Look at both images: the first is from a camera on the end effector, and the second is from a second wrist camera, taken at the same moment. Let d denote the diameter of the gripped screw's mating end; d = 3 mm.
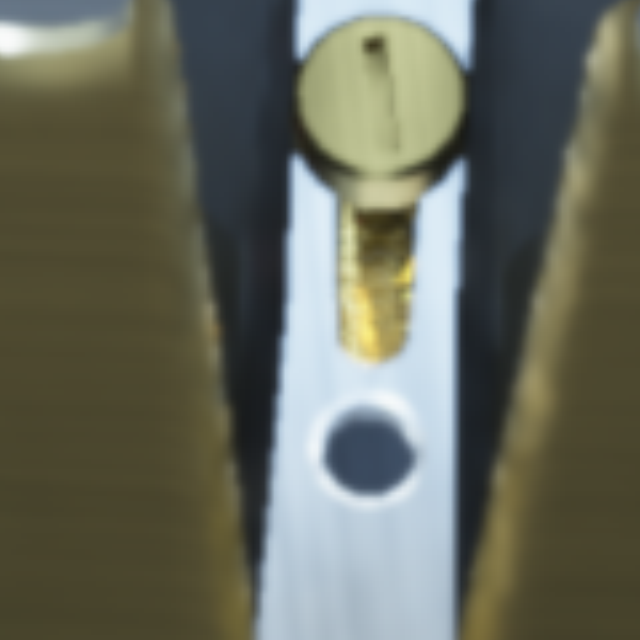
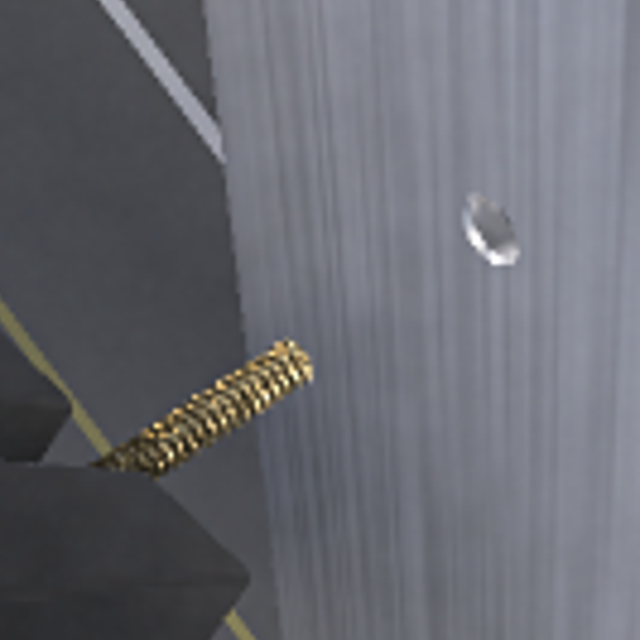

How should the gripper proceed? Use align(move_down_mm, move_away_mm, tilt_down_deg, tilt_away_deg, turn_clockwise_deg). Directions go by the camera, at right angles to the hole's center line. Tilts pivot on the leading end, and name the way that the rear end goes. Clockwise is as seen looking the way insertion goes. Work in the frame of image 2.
align(-0.3, -0.3, 0, 0, 0)
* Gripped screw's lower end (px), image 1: (373, 331)
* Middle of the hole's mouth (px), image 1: (368, 448)
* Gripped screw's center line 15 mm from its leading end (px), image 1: (377, 209)
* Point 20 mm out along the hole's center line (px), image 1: (375, 310)
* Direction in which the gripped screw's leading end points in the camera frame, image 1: [0.01, 0.38, 0.93]
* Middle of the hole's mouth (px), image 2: (489, 230)
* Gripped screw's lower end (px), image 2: (298, 359)
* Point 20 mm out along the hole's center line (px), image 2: (246, 388)
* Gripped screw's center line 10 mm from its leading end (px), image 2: (168, 443)
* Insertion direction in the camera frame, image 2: [0.72, -0.53, 0.44]
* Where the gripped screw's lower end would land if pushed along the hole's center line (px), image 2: (489, 235)
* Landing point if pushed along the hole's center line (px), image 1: (368, 438)
